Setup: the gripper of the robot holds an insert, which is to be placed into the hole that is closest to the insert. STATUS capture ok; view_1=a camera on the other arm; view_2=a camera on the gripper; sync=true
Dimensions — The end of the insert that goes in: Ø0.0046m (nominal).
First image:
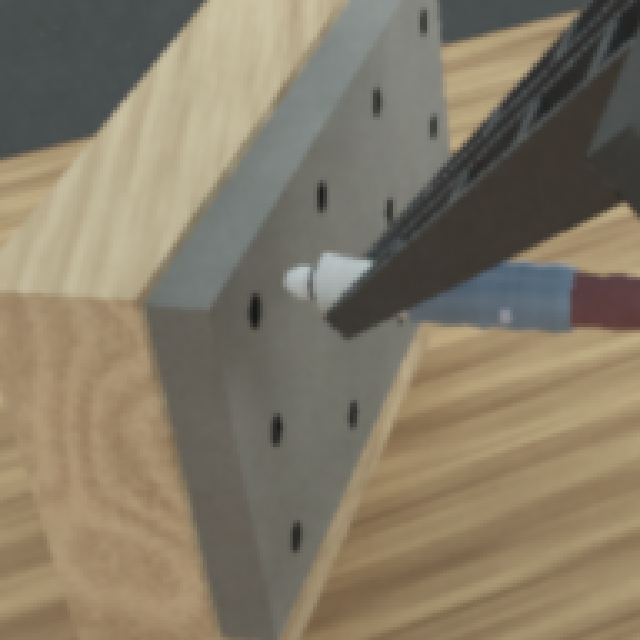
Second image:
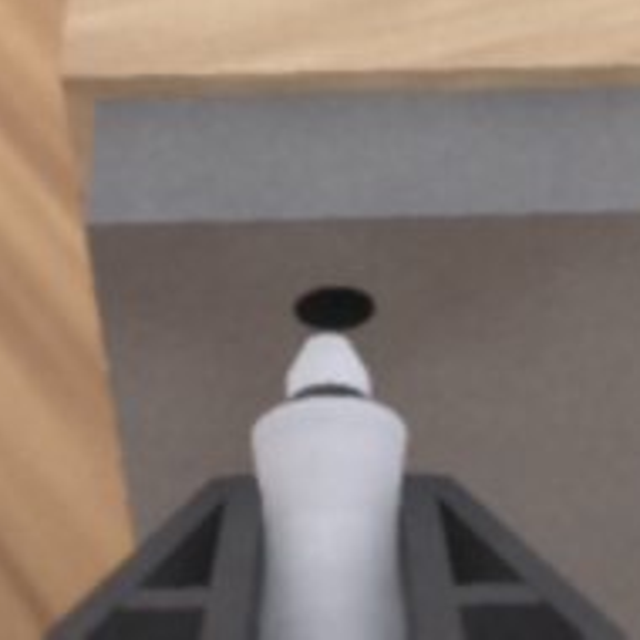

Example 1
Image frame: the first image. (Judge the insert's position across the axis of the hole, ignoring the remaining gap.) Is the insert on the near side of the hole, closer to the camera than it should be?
Yes
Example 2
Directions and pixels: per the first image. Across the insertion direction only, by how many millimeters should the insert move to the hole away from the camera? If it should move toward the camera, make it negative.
+3.7 mm
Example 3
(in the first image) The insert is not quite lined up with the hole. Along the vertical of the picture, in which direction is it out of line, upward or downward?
Upward
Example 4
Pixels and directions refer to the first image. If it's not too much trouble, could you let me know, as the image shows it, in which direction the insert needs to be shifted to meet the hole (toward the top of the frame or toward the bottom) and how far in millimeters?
Toward the bottom of the frame, 4.5 mm
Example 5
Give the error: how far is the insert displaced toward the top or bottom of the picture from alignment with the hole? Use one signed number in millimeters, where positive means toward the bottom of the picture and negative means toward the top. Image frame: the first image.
-4.5 mm
